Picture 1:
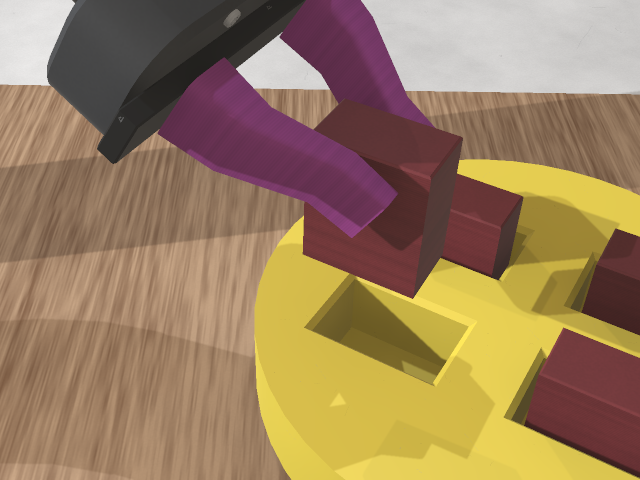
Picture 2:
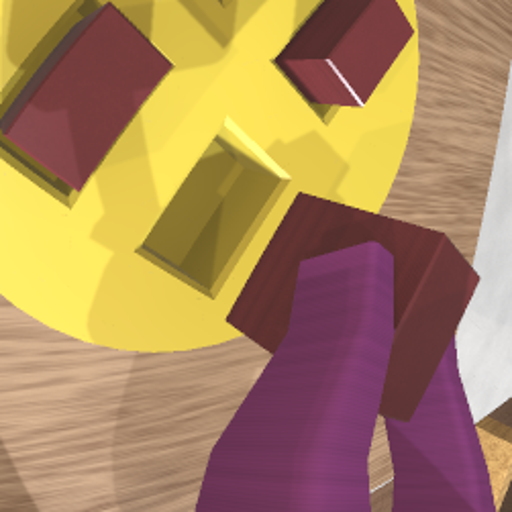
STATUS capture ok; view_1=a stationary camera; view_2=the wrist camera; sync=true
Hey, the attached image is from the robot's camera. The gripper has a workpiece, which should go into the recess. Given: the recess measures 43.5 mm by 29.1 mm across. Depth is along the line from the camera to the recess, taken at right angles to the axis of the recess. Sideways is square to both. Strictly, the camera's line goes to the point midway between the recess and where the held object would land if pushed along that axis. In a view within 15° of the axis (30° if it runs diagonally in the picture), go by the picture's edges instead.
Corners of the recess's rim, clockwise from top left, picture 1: (354, 274), (469, 322), (432, 380), (312, 326)
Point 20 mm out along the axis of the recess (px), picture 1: (396, 280)
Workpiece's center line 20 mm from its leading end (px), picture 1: (378, 205)
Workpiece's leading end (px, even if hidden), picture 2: (287, 272)

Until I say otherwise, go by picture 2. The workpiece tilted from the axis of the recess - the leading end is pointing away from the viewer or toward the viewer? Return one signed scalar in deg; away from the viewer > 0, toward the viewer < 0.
-1
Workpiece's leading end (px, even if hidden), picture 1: (372, 256)
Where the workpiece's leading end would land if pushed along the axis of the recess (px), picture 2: (224, 238)
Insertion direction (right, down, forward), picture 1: [-0.02, 0.76, 0.65]
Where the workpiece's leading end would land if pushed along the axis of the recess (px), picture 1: (366, 331)
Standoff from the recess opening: 33.1 mm

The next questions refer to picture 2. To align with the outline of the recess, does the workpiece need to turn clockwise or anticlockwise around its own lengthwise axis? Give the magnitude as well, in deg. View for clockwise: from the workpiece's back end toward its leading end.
2 degrees clockwise

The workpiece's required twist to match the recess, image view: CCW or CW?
CW
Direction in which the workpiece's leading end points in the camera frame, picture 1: [-0.04, 0.74, 0.67]
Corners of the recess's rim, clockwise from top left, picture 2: (227, 124), (285, 179), (212, 292), (142, 248)

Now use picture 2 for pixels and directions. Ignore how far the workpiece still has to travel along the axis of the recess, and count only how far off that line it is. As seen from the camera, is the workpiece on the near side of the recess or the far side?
far

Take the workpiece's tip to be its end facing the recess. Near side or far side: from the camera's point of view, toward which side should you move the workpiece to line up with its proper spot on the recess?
Near side

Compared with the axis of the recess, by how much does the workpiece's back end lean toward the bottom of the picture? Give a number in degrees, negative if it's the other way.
-1
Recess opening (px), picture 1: (391, 324)
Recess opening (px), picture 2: (218, 211)

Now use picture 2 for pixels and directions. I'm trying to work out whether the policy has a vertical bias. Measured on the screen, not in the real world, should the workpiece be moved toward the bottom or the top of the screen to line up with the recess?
Top

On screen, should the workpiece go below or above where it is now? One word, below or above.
above
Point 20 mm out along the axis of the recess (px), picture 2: (253, 228)
